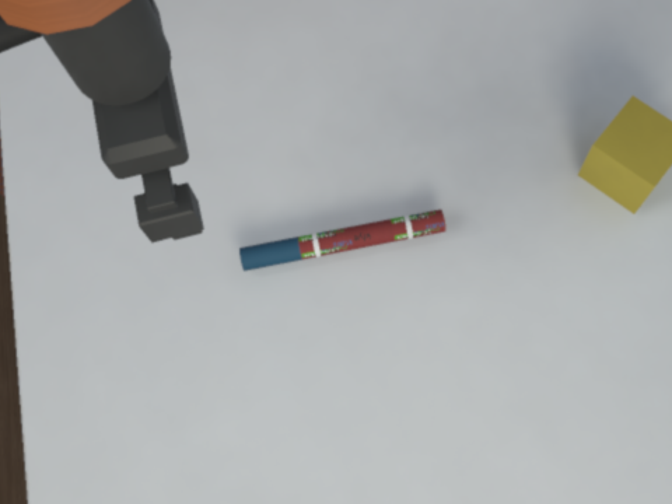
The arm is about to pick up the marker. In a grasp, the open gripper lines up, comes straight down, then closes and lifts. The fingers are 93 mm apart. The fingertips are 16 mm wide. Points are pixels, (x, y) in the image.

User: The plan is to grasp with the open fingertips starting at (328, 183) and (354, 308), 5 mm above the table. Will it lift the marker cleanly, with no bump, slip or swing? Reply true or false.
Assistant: true
